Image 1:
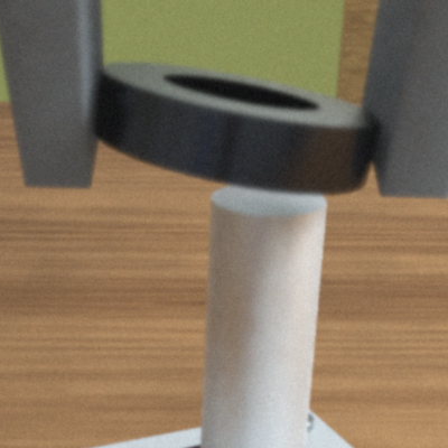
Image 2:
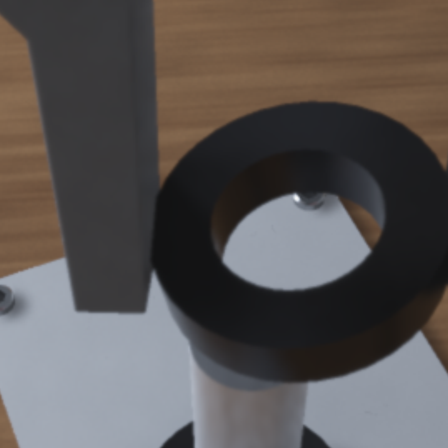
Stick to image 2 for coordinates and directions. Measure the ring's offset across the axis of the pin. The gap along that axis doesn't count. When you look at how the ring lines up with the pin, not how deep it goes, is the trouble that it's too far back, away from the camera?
Yes

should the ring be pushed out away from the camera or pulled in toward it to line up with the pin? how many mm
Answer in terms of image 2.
pulled in toward the camera, 6.9 mm

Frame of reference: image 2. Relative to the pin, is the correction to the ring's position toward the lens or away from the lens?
Toward the lens

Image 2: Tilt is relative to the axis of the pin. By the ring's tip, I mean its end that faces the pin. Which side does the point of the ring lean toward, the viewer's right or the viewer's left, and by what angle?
The viewer's right, 9.1°

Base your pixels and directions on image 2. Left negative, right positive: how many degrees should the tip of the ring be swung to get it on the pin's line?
-9.1°

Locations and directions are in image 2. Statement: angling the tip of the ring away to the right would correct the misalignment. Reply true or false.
false

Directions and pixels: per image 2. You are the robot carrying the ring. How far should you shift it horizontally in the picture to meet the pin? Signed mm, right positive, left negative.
-5.7 mm

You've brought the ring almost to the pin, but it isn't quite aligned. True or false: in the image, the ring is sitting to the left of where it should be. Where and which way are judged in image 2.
False

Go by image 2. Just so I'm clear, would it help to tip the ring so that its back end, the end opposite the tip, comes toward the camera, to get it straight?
No
